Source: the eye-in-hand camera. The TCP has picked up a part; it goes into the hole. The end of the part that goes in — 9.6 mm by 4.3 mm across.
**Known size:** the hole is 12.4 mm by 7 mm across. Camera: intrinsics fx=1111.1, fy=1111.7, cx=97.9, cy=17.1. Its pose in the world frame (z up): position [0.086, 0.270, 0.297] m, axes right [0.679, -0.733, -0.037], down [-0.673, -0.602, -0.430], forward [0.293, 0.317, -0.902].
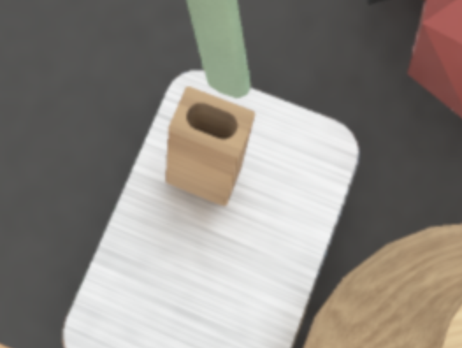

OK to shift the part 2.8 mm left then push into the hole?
No. Swing the part's upper end 8.4 degrees right, pivoting on its leading end. Then make that move, and push it straight in.

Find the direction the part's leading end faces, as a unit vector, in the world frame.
[0.09, -0.12, -0.99]

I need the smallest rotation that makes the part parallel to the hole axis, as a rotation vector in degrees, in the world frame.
[7, 5, 0]
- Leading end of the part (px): (230, 90)
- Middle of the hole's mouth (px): (211, 120)
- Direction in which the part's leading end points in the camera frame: [0.18, 0.44, 0.88]
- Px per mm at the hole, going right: 4.3
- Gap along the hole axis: 21.8 mm
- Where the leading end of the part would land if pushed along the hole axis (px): (223, 125)
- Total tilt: 8.4 degrees
